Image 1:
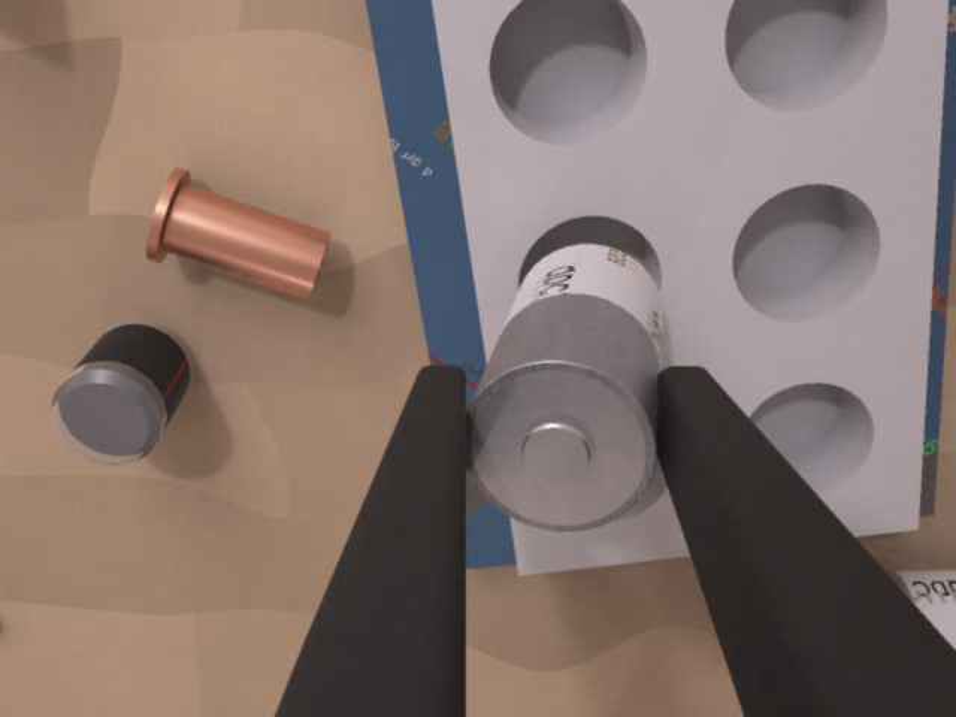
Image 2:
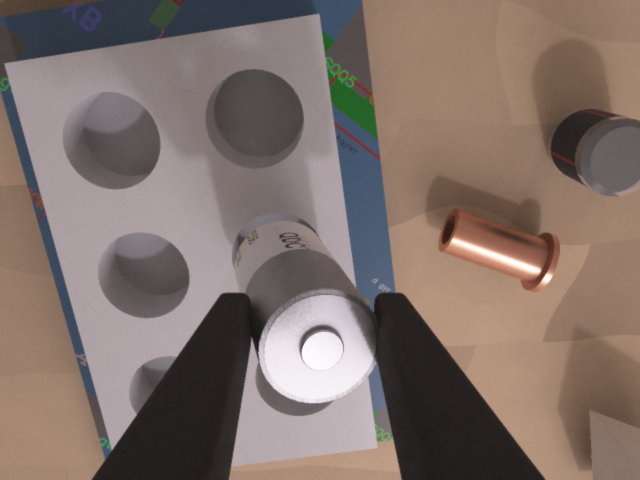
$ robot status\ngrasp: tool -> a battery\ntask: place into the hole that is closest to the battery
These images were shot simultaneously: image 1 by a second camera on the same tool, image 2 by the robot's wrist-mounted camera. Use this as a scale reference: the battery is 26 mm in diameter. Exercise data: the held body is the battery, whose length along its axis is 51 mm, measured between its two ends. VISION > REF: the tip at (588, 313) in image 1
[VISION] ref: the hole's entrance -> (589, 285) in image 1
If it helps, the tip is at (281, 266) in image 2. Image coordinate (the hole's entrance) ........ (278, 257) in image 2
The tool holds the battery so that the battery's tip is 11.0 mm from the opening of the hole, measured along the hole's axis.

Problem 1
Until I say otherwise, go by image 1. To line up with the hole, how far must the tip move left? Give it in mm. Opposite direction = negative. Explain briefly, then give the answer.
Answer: Tip at (588, 313), hole at (589, 285)
Gap along the axis ≈ 11.0 mm
Pushed straight in, it lands at (581, 291)
Its miss has a component of 9.4 px left
Scale that way ≈ 5.38 px/mm
Offset = 9.4 / 5.38 = 1.7 mm
Answer: -1.7
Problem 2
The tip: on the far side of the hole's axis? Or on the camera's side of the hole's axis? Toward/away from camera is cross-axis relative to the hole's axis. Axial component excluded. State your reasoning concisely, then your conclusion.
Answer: Image 1: tip at (588, 313), hole at (589, 285)
Image 2: tip at (281, 266), hole at (278, 257)
Let g be the gap along the axis, d the offset away from image 1's camera, and s the offset to the right in image 1
s ≈ -1.7 mm
In image 1 it looks 4.7 mm out along the axis: 0.37 g + 0.93 d + 0.01 s = 4.7
In image 2 it looks 2.3 mm out along the axis: 0.33 g - 0.85 d + 0.42 s = 2.3
Solving: g = 11.0 mm, d = 0.7 mm
Answer: Far side
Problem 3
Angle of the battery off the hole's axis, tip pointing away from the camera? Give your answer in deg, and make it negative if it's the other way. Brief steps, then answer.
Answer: Tip at (588, 313)
50 mm back along its center line: (556, 451)
If it were straight, that would be at (631, 456)
The difference has a component of 22.0 px towards the camera
At about 6.54 px/mm, that's 22.0 / 6.54 = 3.4 mm
Its rear end leans asin(3.4 / 50) = 4° that way, so its tip points away from the camera
Answer: 4
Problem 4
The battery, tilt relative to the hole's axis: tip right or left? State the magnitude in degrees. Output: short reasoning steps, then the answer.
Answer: Tip at (588, 313)
50 mm back along its center line: (556, 451)
If it were straight, that would be at (631, 456)
The difference has a component of 69.5 px left
At about 7.59 px/mm, that's 69.5 / 7.59 = 9.2 mm
Its rear end leans asin(9.2 / 50) = 11° that way, so its tip points right
Answer: Right, 11 deg
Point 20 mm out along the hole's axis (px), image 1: (603, 326)
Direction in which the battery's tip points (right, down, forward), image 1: [0.20, -0.41, 0.89]
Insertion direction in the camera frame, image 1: [0.01, -0.42, 0.91]
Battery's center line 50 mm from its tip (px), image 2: (321, 348)
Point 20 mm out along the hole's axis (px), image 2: (275, 282)
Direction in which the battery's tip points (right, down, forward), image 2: [-0.19, -0.30, 0.93]
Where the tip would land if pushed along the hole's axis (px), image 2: (282, 253)
